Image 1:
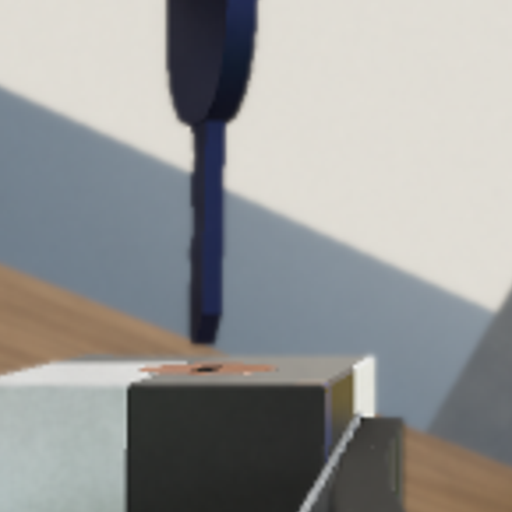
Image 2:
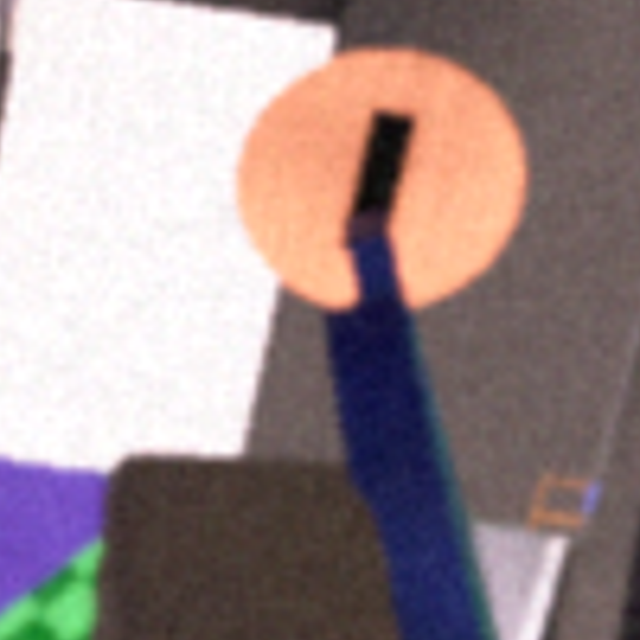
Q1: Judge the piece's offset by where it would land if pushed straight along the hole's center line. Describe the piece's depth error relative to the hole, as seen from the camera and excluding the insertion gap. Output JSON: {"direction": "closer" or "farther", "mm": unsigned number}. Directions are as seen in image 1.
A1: {"direction": "closer", "mm": 1}

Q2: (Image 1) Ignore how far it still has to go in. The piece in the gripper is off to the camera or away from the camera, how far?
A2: To the camera, 1 mm.

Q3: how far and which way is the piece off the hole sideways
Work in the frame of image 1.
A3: 1 mm left

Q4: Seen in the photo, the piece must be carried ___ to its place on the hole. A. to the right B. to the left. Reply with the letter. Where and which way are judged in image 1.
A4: A
